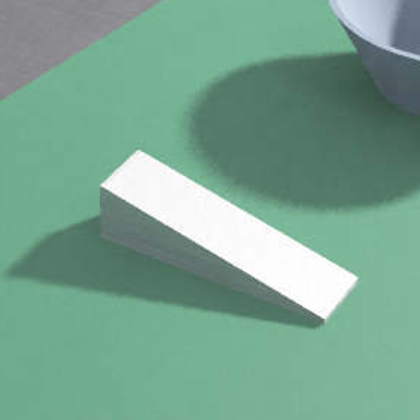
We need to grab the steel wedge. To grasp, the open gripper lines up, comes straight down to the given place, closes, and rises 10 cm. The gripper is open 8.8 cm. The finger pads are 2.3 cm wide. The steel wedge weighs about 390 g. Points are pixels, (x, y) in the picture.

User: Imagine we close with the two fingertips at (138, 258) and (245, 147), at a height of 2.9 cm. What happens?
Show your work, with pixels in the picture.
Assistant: Way in: clear.
Between the pads: nothing. They close 0.8 cm short of it.
Answer: The fingers miss it, and close on air.
